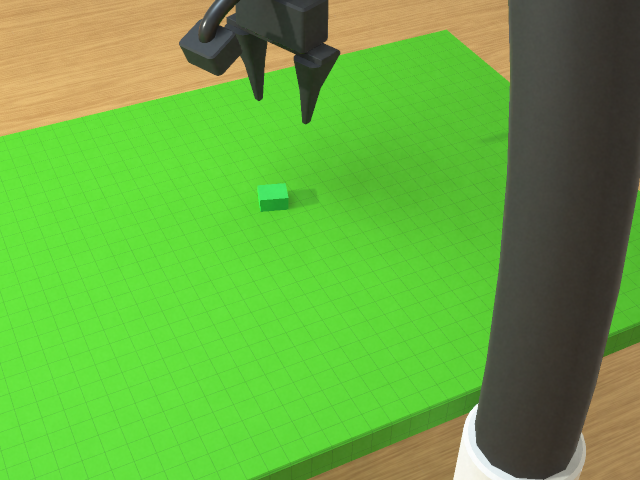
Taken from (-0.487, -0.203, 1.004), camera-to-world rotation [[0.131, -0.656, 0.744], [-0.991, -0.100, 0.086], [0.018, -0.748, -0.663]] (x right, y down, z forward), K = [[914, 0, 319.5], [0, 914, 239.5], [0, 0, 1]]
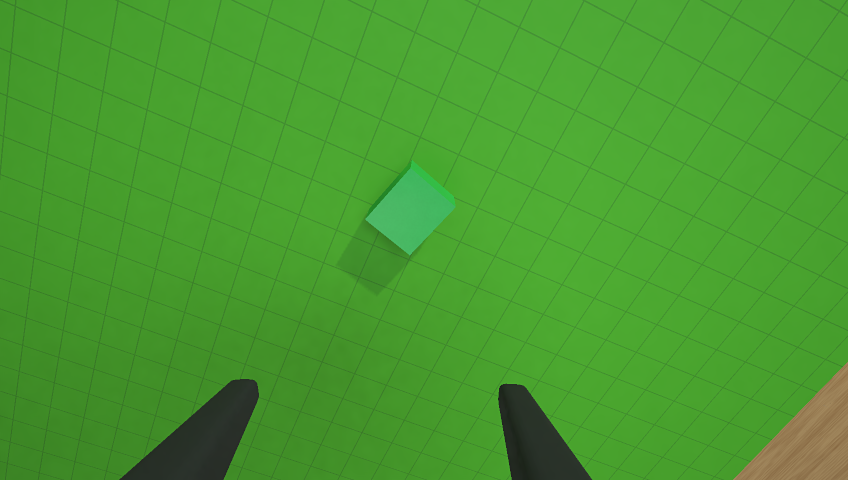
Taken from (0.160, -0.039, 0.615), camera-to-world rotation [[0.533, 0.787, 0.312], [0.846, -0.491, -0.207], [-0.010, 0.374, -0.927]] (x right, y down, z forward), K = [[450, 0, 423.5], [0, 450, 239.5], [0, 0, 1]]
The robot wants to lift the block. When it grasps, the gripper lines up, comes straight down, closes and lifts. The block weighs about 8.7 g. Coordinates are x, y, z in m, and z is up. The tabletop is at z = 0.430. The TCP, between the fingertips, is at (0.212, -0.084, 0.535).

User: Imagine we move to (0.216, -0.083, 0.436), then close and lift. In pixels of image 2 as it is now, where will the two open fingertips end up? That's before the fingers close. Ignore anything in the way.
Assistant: (348, 236) and (472, 238)

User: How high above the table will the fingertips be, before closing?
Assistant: 0.006 m

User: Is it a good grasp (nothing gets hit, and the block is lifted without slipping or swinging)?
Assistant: No

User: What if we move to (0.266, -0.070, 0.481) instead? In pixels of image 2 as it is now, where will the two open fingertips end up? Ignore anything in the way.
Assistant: (437, 375) and (583, 377)

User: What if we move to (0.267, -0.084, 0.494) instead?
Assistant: (404, 418) and (559, 421)

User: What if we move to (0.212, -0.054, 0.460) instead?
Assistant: (396, 213) and (543, 215)
